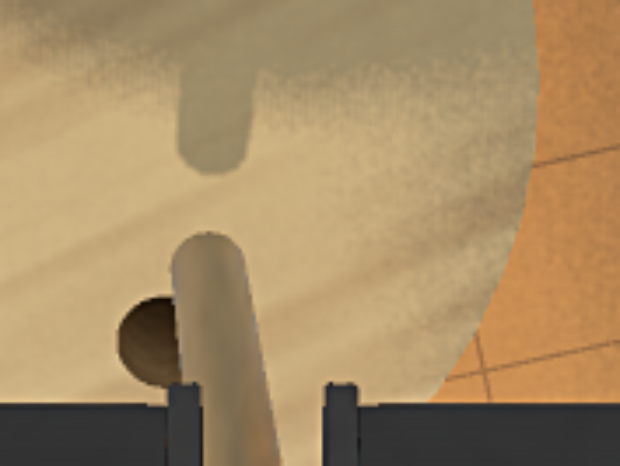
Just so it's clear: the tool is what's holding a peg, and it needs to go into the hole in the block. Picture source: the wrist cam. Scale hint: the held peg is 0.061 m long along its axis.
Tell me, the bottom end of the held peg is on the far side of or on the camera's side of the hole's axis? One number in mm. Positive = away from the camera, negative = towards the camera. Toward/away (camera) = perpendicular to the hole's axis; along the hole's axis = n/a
-7.6

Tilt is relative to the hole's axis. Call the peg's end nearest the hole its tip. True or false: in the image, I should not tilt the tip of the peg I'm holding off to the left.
True

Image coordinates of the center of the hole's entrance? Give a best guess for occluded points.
(165, 342)

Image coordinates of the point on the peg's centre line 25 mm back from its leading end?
(233, 438)

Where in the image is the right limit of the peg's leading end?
(237, 267)

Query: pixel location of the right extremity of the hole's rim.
(214, 346)

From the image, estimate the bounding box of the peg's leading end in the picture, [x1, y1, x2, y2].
[177, 236, 237, 293]

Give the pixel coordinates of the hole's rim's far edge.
(162, 388)

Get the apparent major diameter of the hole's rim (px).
99 px

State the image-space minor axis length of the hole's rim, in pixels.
91 px

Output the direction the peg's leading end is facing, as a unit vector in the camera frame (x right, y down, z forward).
[-0.07, -0.47, 0.88]

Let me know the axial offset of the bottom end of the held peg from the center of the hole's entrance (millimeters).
6.6 mm

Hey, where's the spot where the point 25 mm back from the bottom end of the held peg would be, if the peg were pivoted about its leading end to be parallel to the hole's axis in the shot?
(198, 438)

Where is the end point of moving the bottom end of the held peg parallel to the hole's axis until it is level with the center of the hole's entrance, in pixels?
(209, 227)

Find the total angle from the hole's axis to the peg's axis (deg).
3.9°

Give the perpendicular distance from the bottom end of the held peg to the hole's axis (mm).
7.9 mm
